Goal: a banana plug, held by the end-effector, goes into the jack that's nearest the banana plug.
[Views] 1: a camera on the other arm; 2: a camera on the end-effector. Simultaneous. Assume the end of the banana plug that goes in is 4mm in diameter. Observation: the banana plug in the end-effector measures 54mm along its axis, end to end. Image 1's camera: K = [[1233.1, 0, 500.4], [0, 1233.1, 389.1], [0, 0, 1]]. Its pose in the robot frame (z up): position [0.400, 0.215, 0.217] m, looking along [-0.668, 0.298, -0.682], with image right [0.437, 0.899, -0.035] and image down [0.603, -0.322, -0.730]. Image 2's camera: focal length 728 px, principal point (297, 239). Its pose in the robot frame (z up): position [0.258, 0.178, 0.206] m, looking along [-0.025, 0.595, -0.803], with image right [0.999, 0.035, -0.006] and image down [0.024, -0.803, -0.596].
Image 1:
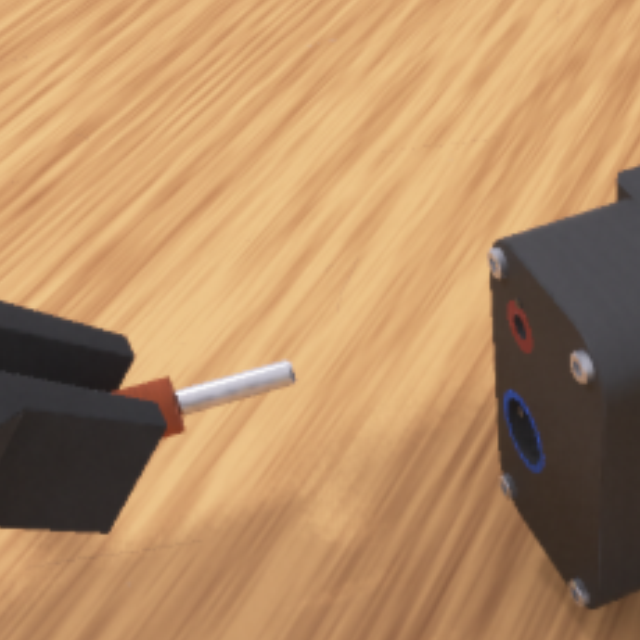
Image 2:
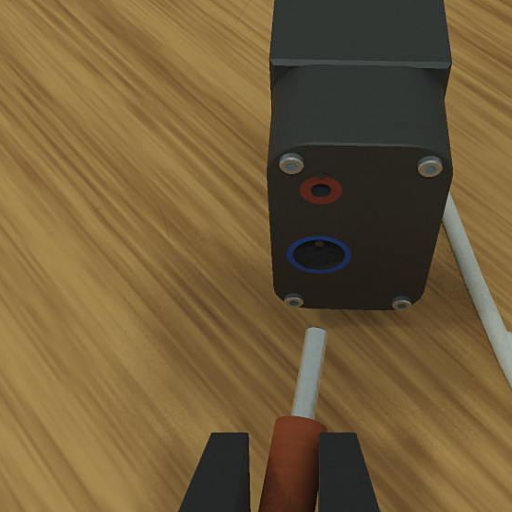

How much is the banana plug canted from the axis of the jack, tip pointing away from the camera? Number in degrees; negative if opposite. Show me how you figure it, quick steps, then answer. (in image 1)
If it were straight, the banana plug would be seen about 81° from end-on
It's seen about 89° from end-on
Its back end leans 89 - 81 = 8° away from the camera, so its tip points toward the camera
Answer: -8
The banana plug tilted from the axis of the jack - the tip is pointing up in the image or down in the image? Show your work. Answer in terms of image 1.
Tip at (293, 371)
20 mm back along its center line: (163, 407)
If it were straight, that would be at (165, 414)
The difference has a component of 6.9 px up in the image
At about 6.74 px/mm, that's 6.9 / 6.74 = 1.0 mm
Its back end leans asin(1.0 / 20) = 3° that way, so its tip points down in the image
Answer: down
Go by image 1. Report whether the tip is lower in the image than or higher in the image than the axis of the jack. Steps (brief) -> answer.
Tip at (293, 371), jack at (520, 326)
Gap along the axis ≈ 38.4 mm
Pushed straight in, it lands at (518, 296)
Its miss has a component of 29.5 px up in the image
Scale that way ≈ 6.13 px/mm
Offset = 29.5 / 6.13 = 4.8 mm
Answer: higher
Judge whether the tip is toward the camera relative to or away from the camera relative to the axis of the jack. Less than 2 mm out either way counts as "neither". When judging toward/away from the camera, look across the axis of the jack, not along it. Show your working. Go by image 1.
Image 1: tip at (293, 371), jack at (520, 326)
Image 2: tip at (317, 329), jack at (320, 190)
Let g be the gap along the axis, d the offset away from image 1's camera, and s the offset downward in image 1
s ≈ -4.8 mm
In image 1 it looks 34.9 mm out along the axis: 0.94 g + 0.33 d = 34.9
In image 2 it looks -0.1 mm across the axis (right is positive): -0.74 d + 0.67 s = -0.1
Solving: g = 38.6 mm, d = -4.2 mm
Answer: toward
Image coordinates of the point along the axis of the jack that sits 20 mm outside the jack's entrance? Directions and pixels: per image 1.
(408, 365)
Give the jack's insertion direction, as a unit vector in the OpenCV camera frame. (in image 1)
[0.90, -0.32, 0.30]
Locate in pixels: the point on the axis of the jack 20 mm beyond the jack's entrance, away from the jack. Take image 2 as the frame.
(319, 265)
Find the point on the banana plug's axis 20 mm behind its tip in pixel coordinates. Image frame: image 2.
(299, 437)
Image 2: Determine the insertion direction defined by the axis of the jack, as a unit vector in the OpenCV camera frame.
[0.03, -0.80, 0.60]
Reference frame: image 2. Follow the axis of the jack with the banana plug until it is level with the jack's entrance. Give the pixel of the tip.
(320, 170)
